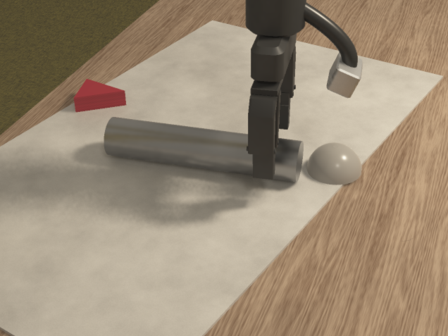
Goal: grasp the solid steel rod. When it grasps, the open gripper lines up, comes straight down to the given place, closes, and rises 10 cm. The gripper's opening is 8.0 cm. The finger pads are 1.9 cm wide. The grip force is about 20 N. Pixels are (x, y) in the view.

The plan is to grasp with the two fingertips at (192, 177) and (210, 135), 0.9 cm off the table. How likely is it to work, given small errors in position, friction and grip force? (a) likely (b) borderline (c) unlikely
b
